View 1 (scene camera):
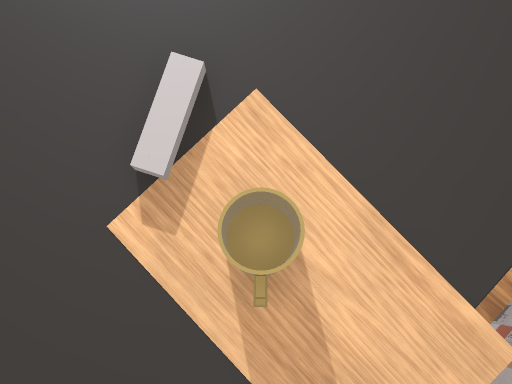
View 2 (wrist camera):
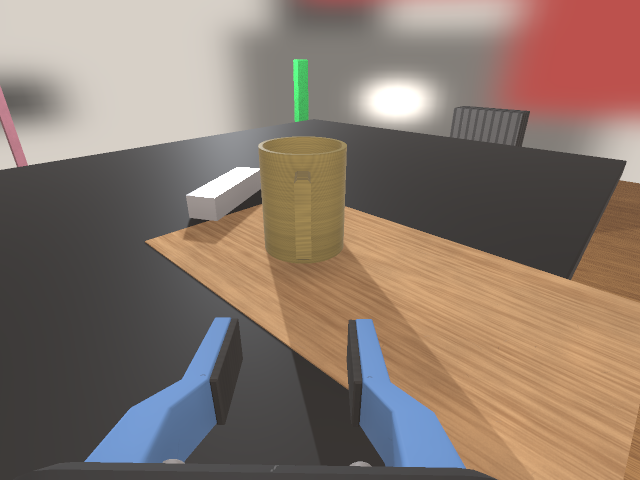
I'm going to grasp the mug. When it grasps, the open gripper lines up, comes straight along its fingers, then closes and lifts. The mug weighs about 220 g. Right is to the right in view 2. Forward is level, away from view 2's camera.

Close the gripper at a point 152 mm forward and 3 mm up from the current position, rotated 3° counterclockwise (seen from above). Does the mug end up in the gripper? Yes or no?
No
